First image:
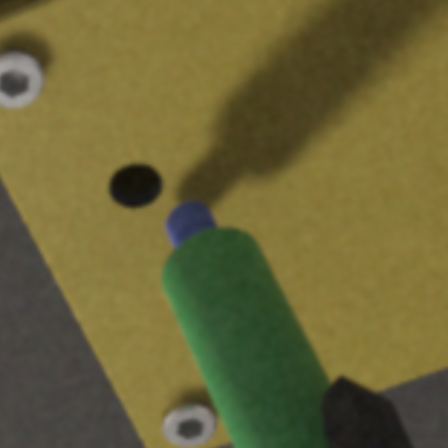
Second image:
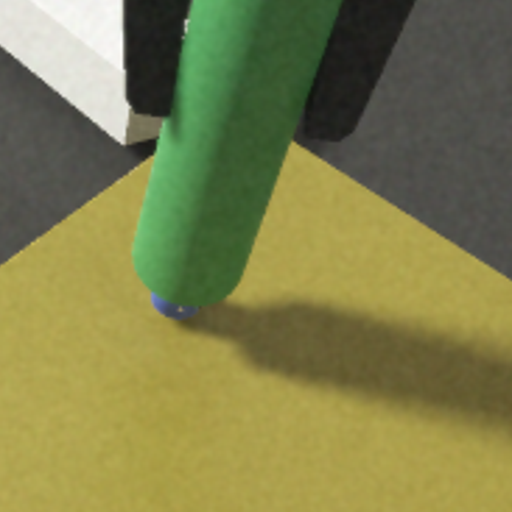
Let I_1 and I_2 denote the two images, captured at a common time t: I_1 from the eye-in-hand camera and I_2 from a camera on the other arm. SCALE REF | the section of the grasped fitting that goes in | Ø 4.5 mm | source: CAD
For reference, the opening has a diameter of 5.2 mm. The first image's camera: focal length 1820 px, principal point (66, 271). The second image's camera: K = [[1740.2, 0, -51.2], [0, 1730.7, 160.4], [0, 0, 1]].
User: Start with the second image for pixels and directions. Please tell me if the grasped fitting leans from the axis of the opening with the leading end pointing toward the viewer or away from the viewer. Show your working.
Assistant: Leading end at (176, 298)
30 mm back along its center line: (235, 101)
If it were straight, that would be at (227, 40)
The difference has a component of 51.8 px toward the viewer
At about 8.64 px/mm, that's 51.8 / 8.64 = 6.0 mm
Its tail end leans asin(6.0 / 30) = 12° that way, so its leading end points away from the viewer
Final answer: away
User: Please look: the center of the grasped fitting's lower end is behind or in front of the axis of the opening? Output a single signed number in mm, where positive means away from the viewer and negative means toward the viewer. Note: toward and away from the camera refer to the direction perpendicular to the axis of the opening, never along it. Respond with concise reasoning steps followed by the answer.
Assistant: The second image: leading end at (176, 298), opening at (176, 264)
The first image: leading end at (187, 219), opening at (135, 186)
Let g be the gap along the axis, d the offset away from the second image's camera, and s the offset to the right in the second image
s ≈ 0.5 mm
In the second image it looks -2.9 mm out along the axis: 0.68 g + 0.73 d = -2.9
In the first image it looks 3.8 mm out along the axis: 0.57 g - 0.58 d - 0.58 s = 3.8
Solving: g = 1.6 mm, d = -5.5 mm
Final answer: -5.5
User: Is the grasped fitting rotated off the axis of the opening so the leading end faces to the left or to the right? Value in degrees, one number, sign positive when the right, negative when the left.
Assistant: -3
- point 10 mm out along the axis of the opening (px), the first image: (146, 249)
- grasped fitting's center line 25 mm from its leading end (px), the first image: (278, 405)
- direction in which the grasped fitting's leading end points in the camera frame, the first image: [-0.25, -0.64, 0.72]
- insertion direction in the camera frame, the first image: [-0.07, -0.60, 0.80]
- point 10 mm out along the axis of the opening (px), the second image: (191, 188)
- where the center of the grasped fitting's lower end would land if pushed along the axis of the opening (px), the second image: (173, 310)
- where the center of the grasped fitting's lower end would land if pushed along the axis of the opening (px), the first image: (185, 208)
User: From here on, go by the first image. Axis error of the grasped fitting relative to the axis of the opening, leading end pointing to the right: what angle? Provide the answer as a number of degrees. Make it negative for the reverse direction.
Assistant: -10
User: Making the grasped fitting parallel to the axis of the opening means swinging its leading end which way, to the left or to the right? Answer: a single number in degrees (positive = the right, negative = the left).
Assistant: 10
